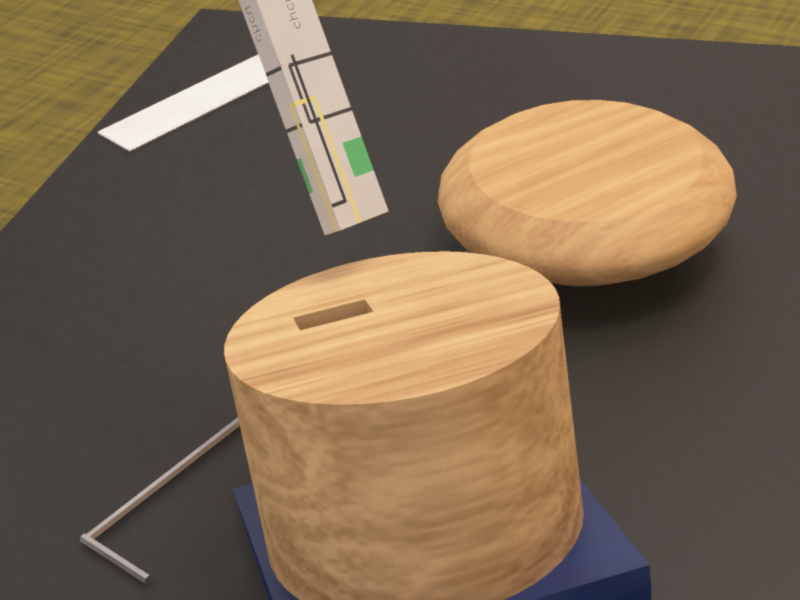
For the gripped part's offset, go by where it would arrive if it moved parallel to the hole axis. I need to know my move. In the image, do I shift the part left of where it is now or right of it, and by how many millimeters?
Left of it, 11.1 mm

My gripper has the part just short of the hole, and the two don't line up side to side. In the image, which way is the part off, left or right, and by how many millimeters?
Right, 11.1 mm

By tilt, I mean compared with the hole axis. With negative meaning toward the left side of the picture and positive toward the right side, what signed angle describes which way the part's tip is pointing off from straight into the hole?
+10°

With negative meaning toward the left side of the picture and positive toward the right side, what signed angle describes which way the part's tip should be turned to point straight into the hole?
-10°

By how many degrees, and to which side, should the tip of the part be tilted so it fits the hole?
10° to the left

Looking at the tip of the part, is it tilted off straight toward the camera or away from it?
Toward

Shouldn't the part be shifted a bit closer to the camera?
Yes

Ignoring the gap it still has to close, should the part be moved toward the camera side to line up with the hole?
Yes
